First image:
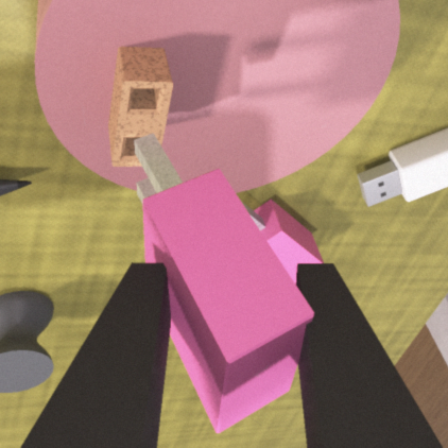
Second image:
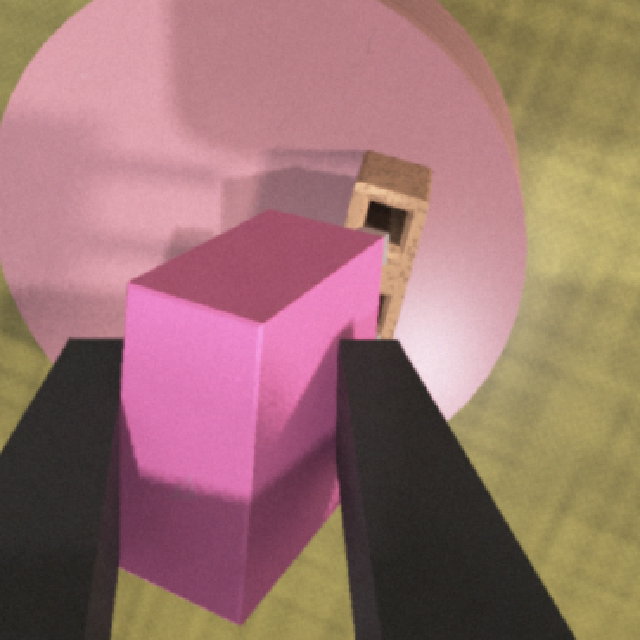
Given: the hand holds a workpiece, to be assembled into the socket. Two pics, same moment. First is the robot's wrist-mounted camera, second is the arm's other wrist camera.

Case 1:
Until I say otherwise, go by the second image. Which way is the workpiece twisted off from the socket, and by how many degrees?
Counterclockwise, 10°
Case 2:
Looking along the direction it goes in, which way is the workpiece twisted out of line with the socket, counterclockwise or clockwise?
It's twisted 10° counterclockwise out of line.
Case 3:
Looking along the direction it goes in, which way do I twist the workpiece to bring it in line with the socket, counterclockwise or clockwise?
Twist it 10° clockwise.
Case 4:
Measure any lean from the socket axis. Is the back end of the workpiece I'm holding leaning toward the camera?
Yes.
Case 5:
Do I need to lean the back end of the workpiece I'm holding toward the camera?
No.
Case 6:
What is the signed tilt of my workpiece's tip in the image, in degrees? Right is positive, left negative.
17°
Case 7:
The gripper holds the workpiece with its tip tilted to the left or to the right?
The tip is tilted to the right.
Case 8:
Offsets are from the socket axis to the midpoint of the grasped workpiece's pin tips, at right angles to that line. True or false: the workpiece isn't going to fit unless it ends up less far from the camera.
False
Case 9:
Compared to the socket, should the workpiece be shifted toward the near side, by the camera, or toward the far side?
Toward the far side, 1.3 mm.
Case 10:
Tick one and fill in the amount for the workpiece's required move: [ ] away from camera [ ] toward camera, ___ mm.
Away from camera, 1.3 mm
